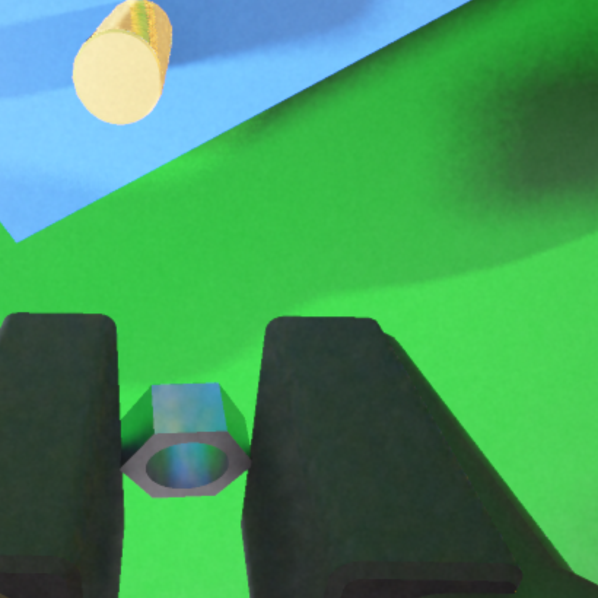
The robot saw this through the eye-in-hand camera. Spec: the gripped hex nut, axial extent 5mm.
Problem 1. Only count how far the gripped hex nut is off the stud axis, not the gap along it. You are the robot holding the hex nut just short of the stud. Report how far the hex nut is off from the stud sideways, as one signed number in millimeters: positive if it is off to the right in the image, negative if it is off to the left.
+8 mm
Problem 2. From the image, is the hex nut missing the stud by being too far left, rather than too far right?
No
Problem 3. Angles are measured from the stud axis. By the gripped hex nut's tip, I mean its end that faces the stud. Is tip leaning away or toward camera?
toward
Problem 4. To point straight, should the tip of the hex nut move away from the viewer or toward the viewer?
away
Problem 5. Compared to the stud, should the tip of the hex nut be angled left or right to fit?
Right.
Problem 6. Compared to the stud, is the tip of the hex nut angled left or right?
Left.
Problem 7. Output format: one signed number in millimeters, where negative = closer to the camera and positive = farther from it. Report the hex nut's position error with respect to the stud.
26
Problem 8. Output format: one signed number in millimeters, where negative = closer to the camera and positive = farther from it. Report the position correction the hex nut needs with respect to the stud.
-26
